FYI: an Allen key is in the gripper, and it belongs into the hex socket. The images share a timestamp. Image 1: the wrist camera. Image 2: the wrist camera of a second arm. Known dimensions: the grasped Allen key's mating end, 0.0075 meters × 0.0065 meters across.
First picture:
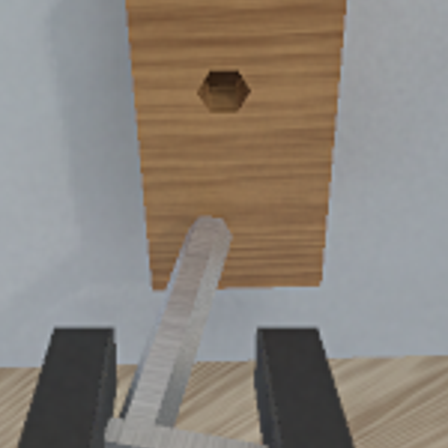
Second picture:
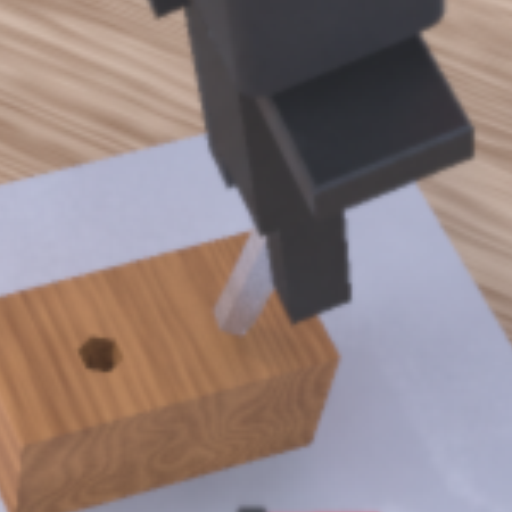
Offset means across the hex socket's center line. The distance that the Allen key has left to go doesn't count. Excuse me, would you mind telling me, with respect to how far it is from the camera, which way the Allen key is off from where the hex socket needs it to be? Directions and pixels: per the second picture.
Too far from the camera
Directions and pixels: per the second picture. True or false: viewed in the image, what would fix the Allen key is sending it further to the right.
False
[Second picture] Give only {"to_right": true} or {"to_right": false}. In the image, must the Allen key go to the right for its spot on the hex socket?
{"to_right": false}
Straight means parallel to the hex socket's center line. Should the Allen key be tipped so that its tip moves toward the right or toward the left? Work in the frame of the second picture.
Its tip should move toward the right.
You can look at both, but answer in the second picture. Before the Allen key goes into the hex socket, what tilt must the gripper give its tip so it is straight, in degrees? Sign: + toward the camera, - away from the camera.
+11°
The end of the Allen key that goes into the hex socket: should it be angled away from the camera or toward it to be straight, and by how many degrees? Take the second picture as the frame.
Toward the camera, 11°
